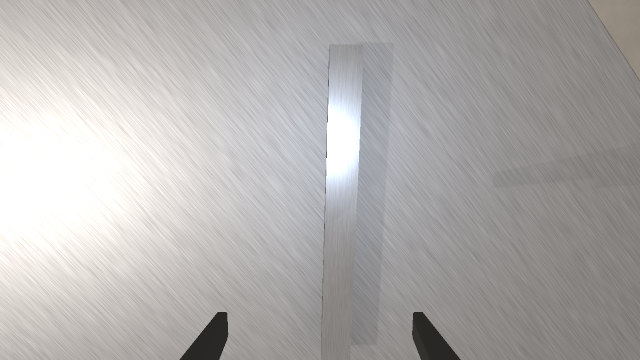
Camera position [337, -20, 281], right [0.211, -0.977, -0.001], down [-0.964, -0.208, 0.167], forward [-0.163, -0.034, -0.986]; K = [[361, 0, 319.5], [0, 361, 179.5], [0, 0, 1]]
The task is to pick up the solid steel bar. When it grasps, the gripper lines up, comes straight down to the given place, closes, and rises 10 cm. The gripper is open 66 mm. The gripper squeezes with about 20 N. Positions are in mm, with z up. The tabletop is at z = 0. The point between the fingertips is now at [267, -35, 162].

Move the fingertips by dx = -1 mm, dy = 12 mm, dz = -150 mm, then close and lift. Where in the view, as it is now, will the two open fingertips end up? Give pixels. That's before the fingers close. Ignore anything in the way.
[261, 212] and [347, 212]

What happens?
A finger hits the solid steel bar on the way in.

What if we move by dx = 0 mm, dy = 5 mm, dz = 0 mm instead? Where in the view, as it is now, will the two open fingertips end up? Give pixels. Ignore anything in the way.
[214, 320] and [399, 321]

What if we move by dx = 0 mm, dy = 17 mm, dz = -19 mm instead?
[198, 289] and [360, 289]

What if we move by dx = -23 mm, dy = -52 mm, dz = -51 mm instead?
[345, 327] and [474, 327]
